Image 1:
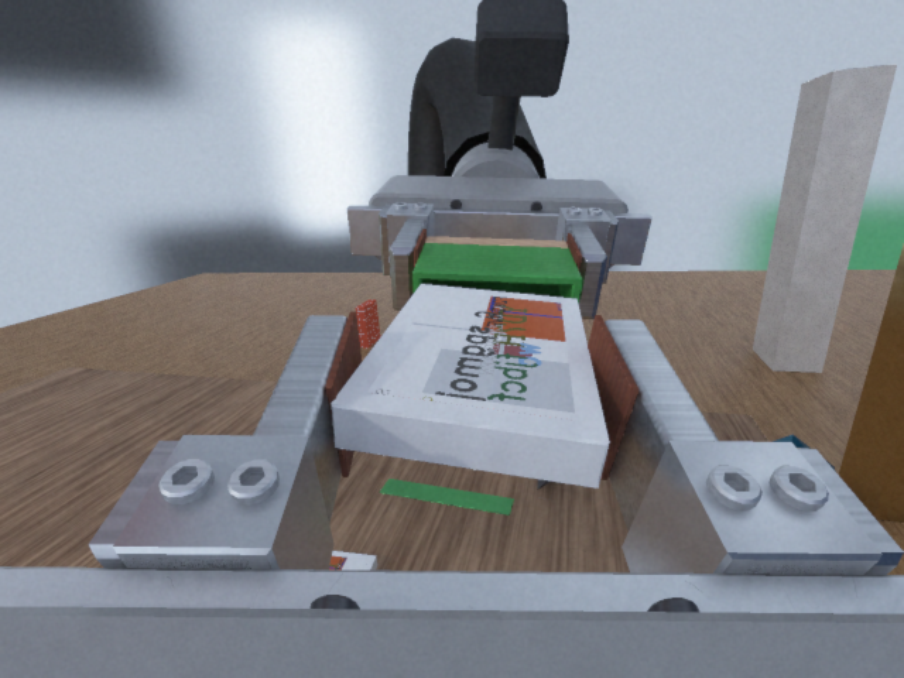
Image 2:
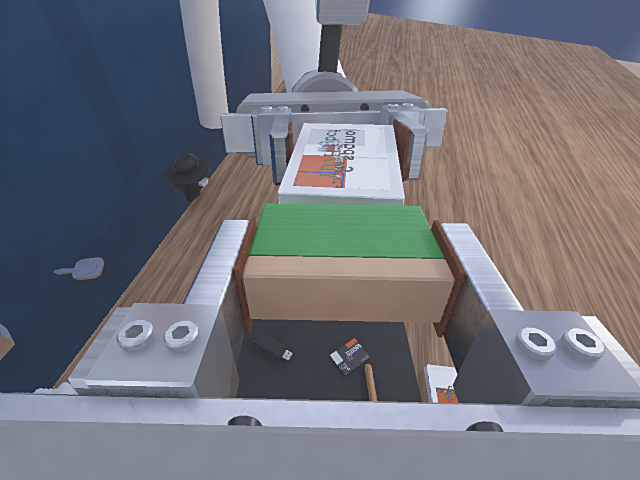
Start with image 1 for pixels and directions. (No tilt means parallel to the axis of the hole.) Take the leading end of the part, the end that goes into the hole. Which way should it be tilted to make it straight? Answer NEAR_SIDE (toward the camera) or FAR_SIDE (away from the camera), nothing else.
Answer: NEAR_SIDE

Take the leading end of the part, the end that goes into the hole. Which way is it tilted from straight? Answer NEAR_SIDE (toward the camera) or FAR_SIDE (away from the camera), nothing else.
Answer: FAR_SIDE

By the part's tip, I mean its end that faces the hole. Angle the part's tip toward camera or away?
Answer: toward

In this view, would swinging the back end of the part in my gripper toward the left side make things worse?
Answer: Yes

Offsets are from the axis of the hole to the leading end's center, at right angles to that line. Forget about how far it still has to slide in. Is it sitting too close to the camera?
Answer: Yes

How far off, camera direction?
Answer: 2.0 mm too close to the camera.

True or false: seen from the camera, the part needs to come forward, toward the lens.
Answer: False
